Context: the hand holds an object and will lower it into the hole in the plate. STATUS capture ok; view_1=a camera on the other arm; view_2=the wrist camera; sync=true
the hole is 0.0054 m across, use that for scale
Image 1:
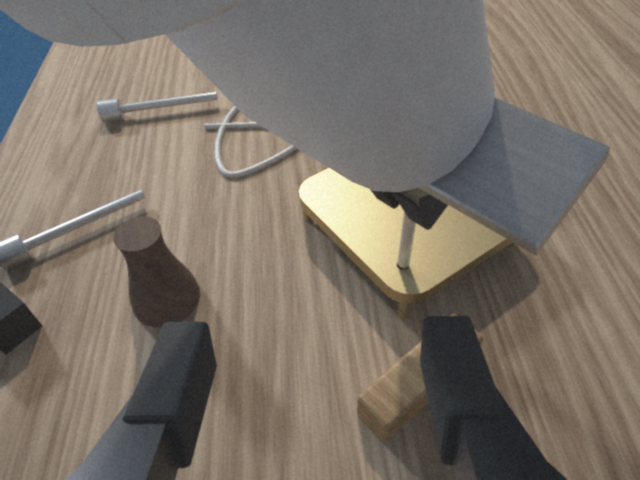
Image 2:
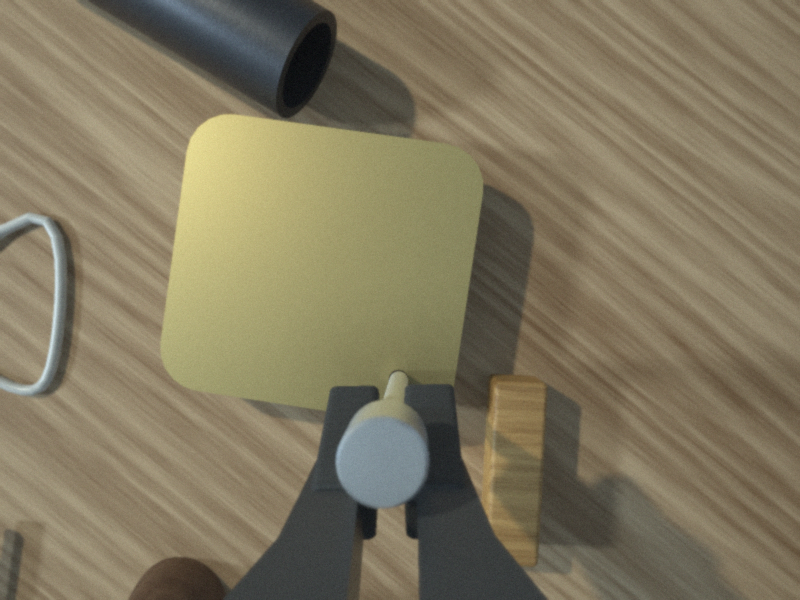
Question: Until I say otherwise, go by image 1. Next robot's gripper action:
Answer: It's lined up and straight, so push it straight in.
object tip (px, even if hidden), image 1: (403, 263)
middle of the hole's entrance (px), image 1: (402, 265)
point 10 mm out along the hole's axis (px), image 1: (405, 249)
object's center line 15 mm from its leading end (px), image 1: (407, 238)
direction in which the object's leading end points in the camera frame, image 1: [0.03, 0.66, 0.75]
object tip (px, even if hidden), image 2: (398, 380)
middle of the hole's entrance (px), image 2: (398, 379)
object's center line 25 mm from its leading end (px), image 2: (395, 398)
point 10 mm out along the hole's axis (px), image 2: (397, 385)
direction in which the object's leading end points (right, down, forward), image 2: [0.04, -0.02, 1.00]
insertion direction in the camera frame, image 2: [0.04, -0.02, 1.00]
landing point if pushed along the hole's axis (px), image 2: (399, 379)
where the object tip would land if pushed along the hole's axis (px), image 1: (403, 265)

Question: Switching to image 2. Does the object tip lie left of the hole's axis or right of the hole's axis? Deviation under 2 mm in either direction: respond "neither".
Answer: neither
